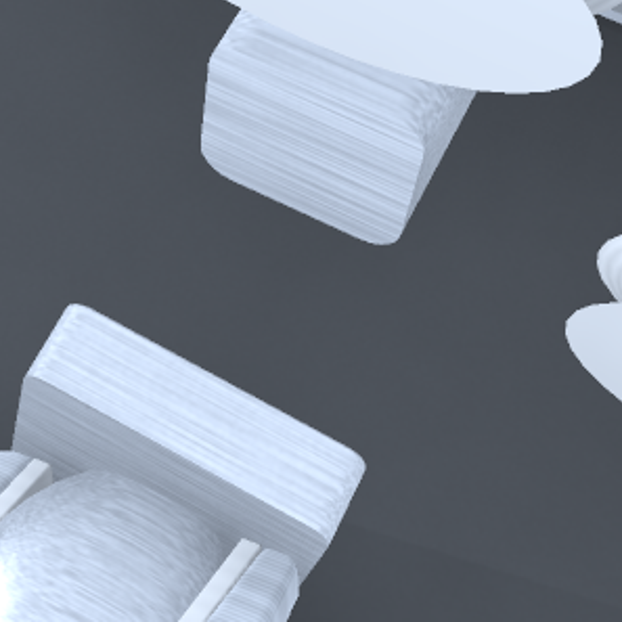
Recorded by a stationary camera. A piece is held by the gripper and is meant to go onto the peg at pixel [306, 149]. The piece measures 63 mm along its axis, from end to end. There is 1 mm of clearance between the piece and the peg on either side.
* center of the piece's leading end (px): (193, 433)
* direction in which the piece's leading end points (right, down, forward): [0.48, -0.74, 0.47]
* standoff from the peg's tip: 30.5 mm
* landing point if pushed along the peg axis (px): (309, 228)

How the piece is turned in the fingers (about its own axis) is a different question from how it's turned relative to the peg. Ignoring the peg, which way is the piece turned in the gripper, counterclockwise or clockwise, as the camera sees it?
It's turned clockwise in the gripper.

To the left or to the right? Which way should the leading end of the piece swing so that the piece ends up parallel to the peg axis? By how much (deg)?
right, 1°

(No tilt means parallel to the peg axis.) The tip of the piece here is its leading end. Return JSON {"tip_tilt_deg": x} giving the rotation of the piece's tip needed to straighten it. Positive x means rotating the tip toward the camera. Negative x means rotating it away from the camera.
{"tip_tilt_deg": -2}

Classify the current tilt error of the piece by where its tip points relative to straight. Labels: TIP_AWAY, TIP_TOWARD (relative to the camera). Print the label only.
TIP_TOWARD

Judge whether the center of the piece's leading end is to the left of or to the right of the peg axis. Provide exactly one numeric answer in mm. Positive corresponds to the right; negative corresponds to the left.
4.9

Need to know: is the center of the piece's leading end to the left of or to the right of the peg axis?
right

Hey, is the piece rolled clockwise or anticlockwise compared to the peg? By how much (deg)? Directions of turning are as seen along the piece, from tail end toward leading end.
clockwise, 7°

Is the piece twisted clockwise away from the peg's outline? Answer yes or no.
Yes

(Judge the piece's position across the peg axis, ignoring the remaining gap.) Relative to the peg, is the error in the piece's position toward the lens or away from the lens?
Away from the lens

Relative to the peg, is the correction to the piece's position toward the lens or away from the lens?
Toward the lens
